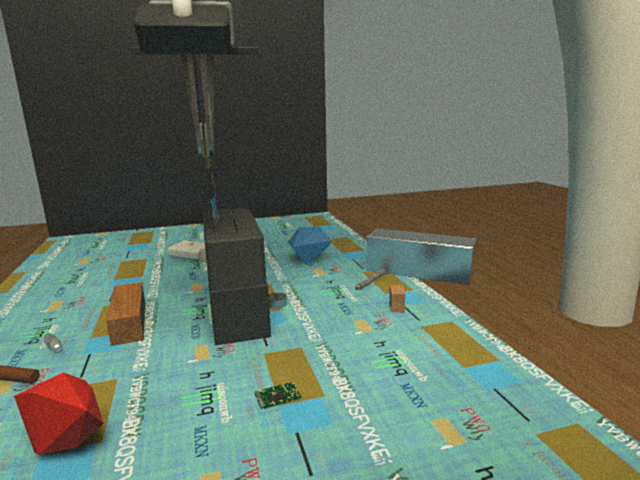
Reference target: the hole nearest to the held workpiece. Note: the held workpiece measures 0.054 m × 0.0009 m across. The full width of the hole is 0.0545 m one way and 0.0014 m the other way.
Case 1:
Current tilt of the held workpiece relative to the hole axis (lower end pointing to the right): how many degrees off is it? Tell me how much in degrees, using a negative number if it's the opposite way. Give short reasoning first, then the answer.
Lower end at [217, 220]
50 mm back along its center line: [210, 174]
If it were straight, that would be at [213, 174]
The difference has a component of 2.6 px to the left
At about 0.98 px/mm, that's 2.6 / 0.98 = 2.7 mm
Its back end leans asin(2.7 / 50) = 3° that way, so its lower end points to the right
=> 3
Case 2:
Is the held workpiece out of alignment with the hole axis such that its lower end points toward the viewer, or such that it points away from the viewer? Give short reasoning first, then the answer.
If it were straight, the held workpiece would be seen about 76° from end-on
It's seen about 81° from end-on
Its back end leans 81 - 76 = 5° away from the viewer, so its lower end points toward the viewer
=> toward
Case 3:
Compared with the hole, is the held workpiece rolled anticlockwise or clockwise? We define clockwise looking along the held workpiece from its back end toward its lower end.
clockwise
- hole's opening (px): [235, 225]
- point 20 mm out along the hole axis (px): [233, 207]
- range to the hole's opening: 48.9 cm
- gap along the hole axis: 5.9 mm
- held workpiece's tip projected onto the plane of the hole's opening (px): [217, 226]
